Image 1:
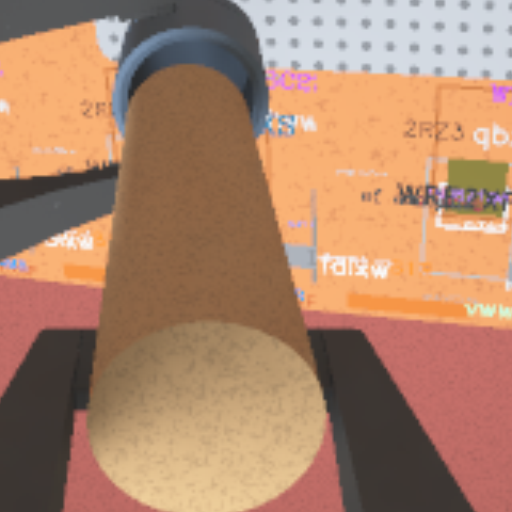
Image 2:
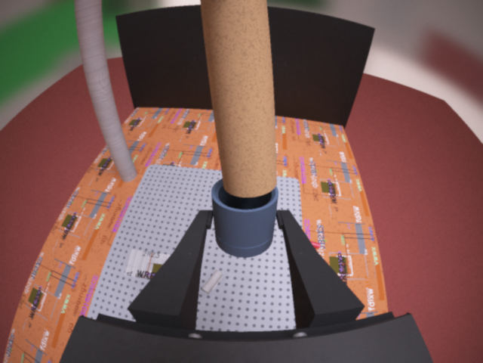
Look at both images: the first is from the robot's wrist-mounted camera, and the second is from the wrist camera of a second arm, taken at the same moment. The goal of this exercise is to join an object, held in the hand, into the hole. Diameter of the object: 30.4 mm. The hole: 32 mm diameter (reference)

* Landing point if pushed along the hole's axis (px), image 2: (249, 191)
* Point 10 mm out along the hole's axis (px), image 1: (190, 118)
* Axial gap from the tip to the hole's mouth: 0.0063 m
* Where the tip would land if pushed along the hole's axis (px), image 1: (187, 113)
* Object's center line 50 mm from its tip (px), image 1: (192, 198)
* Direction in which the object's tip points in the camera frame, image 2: [0.09, 0.87, 0.49]

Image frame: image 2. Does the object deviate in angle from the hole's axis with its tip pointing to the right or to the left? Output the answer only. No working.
Right

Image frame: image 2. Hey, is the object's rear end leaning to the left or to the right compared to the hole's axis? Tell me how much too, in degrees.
Left, 6°
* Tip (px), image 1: (187, 123)

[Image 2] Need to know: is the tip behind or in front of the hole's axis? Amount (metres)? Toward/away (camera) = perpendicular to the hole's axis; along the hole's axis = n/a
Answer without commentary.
In front, 0.0012 m

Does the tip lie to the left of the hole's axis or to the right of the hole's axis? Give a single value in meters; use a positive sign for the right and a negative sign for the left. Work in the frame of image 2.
0.0029

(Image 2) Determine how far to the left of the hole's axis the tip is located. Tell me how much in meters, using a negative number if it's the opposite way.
-0.0029
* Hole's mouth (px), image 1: (190, 102)
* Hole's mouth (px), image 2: (244, 190)

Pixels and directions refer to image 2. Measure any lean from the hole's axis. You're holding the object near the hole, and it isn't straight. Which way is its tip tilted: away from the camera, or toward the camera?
toward
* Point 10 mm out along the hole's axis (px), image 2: (245, 175)
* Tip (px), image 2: (250, 182)
